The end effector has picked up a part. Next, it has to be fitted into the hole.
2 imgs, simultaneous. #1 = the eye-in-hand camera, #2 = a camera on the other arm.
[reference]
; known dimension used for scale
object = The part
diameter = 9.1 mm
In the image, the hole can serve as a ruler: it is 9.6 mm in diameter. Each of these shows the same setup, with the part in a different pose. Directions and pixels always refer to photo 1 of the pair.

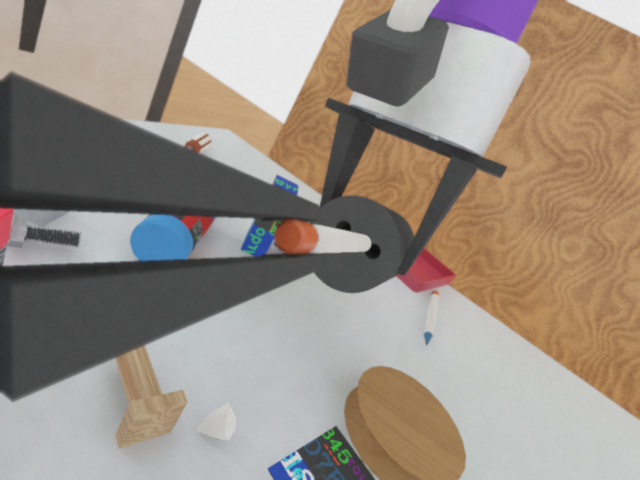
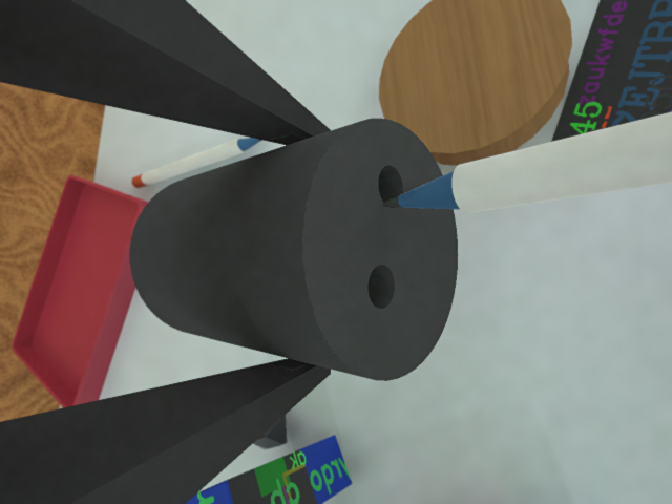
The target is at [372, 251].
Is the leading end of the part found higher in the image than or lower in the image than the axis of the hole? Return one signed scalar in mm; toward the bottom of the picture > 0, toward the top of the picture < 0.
-4.5

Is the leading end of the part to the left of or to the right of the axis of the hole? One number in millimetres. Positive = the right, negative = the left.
-2.5

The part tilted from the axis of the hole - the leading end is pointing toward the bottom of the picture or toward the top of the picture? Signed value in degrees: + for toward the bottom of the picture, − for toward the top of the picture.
1

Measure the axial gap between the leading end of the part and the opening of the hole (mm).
0.2 mm

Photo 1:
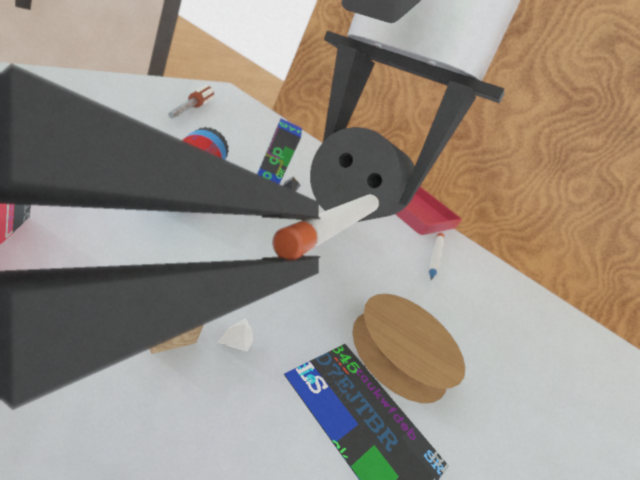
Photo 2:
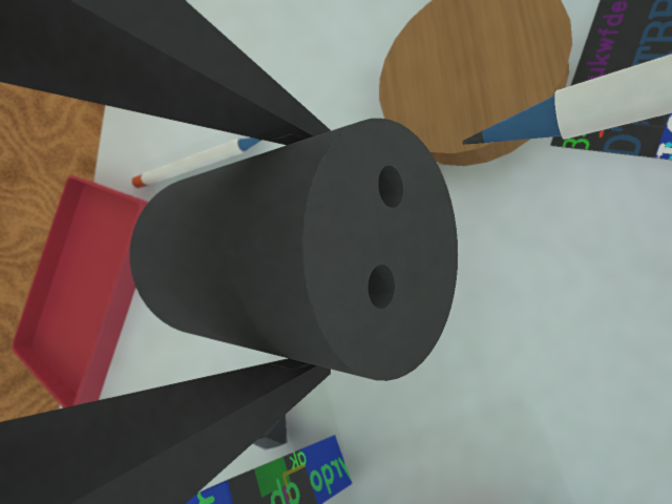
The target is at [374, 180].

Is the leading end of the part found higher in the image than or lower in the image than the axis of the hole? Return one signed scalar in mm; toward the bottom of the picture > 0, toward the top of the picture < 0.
11.9

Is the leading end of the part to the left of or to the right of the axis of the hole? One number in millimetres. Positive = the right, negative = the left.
4.5

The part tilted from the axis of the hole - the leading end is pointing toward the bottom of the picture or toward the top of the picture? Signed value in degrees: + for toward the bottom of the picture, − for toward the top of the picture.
-5

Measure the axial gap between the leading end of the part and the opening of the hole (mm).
13.0 mm

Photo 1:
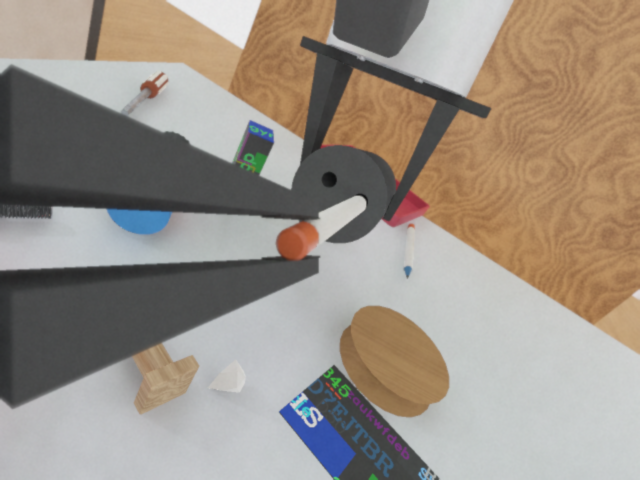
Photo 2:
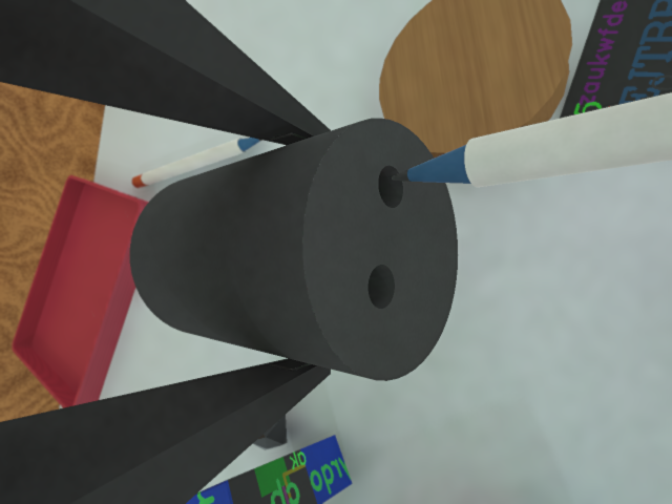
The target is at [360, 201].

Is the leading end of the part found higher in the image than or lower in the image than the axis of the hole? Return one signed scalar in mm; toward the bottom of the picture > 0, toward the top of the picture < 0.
-0.3

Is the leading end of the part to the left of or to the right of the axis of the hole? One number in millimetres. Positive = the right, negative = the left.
1.9

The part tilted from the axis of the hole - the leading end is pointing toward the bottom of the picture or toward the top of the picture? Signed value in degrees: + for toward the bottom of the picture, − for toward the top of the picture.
0

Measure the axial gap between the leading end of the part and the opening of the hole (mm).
1.2 mm

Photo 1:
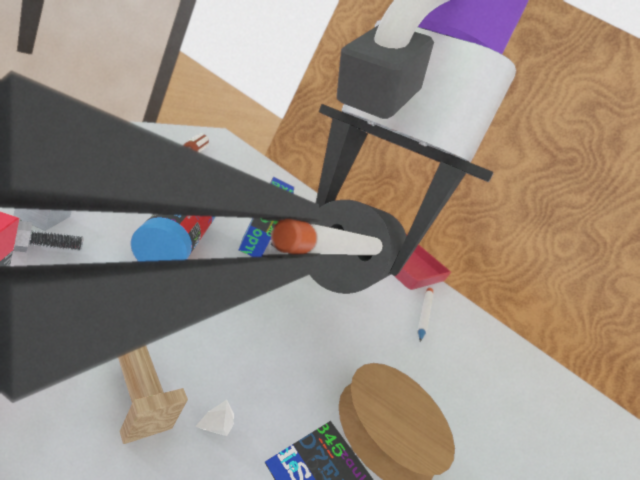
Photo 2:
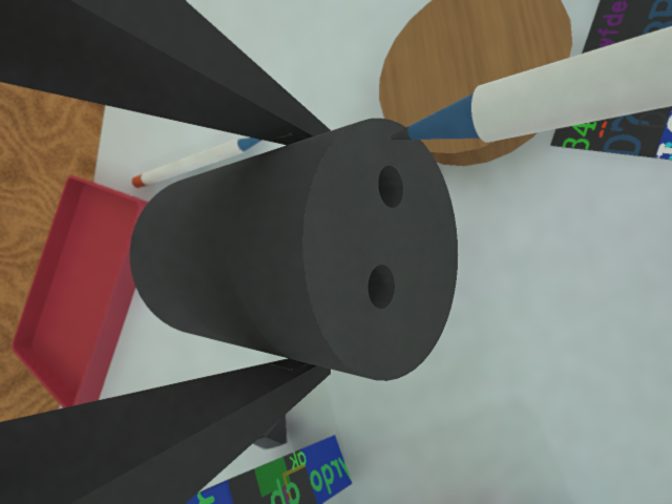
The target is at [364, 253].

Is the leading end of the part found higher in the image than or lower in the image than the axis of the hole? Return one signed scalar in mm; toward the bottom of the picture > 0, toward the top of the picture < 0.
-4.2

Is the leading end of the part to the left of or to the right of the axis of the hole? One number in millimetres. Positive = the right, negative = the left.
10.9

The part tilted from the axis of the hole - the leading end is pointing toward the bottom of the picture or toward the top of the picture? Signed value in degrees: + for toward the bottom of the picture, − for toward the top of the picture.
3

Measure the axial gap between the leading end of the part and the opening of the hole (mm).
6.6 mm
